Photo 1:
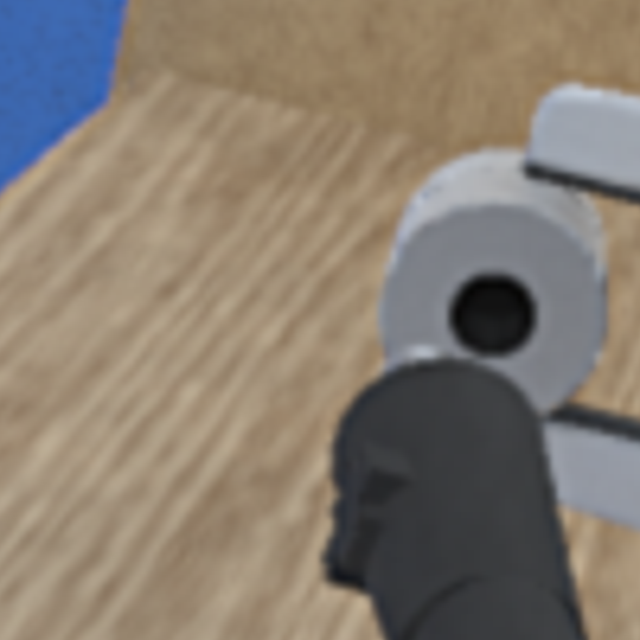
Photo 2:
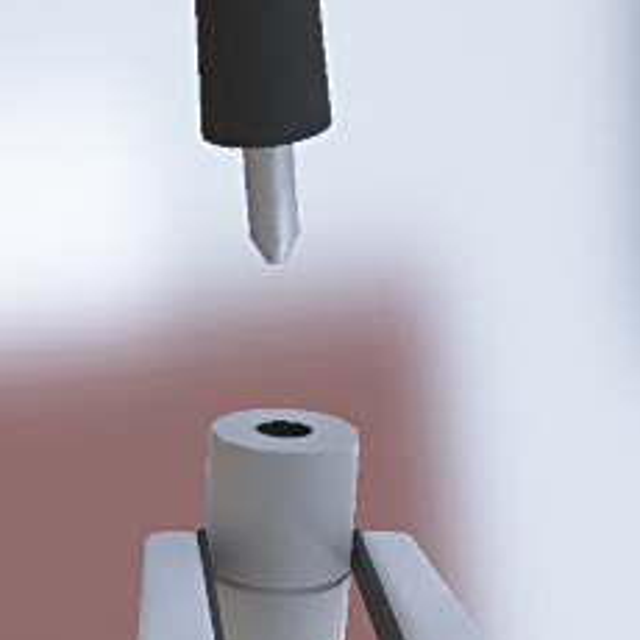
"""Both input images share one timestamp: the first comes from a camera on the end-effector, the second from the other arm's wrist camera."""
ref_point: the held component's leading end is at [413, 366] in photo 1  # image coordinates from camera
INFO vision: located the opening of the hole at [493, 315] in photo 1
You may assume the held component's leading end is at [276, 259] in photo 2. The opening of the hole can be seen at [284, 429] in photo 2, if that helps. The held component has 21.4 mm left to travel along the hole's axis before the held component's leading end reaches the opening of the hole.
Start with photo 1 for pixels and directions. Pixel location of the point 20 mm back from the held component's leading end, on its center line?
[440, 470]
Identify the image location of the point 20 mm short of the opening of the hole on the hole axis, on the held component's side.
[487, 364]
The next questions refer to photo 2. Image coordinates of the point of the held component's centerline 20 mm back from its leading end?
[264, 108]
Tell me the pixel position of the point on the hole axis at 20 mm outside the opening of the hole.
[292, 279]
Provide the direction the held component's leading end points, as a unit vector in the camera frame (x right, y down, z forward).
[0.14, 0.85, 0.51]
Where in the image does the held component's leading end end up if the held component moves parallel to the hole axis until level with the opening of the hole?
[268, 416]
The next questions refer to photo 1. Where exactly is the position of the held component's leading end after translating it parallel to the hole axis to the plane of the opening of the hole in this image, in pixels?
[424, 314]
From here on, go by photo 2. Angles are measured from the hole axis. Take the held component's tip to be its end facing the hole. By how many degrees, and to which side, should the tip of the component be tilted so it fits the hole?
7° to the left
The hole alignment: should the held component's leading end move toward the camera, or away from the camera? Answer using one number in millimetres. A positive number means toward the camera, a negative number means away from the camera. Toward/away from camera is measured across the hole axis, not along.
5.4
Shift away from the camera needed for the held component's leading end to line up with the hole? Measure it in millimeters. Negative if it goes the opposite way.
-5.4
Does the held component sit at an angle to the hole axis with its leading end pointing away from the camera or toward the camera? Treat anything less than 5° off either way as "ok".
Away
